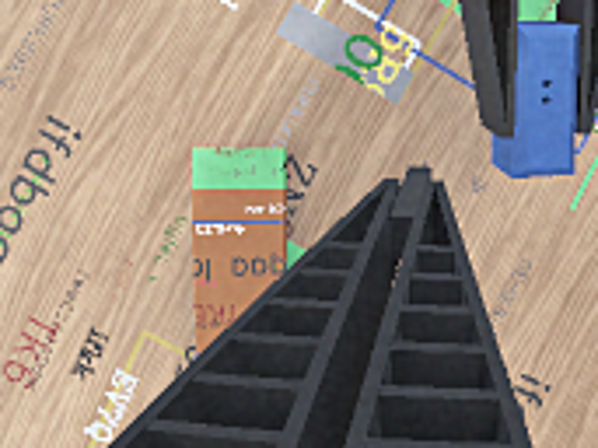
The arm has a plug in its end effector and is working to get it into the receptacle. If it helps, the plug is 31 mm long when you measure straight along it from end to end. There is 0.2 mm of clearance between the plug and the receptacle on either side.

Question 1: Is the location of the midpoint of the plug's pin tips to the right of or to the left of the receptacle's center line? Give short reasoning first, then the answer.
Leading end at (424, 173), receptacle at (547, 92)
Gap along the axis ≈ 0.5 mm
Pushed straight in, it lands at (423, 172)
Its miss has a component of 124.6 px left
Scale that way ≈ 4.75 px/mm
Offset = 124.6 / 4.75 = 26.2 mm
Answer: Left
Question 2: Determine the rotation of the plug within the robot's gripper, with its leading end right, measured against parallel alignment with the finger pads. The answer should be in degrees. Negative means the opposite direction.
0
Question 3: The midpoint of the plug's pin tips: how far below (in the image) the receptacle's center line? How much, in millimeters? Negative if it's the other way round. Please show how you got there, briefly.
Leading end at (424, 173), receptacle at (547, 92)
Gap along the axis ≈ 0.5 mm
Pushed straight in, it lands at (423, 172)
Its miss has a component of 71.3 px toward the bottom of the picture
Scale that way ≈ 4.85 px/mm
Offset = 71.3 / 4.85 = 14.7 mm
Answer: 14.7
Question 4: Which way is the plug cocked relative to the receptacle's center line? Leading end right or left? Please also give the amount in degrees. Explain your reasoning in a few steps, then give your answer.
Leading end at (424, 173)
30 mm back along its center line: (405, 235)
If it were straight, that would be at (465, 217)
The difference has a component of 58.4 px left
At about 5.92 px/mm, that's 58.4 / 5.92 = 9.9 mm
Its rear end leans asin(9.9 / 30) = 19° that way, so its leading end points right
Answer: Right, 19 degrees
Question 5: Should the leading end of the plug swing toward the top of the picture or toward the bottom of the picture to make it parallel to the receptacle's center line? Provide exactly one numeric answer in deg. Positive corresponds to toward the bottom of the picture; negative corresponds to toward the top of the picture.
5
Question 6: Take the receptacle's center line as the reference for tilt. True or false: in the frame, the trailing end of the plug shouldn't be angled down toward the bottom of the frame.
True
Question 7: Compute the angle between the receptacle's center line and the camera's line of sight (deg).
23 degrees
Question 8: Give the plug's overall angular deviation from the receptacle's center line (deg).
20 degrees
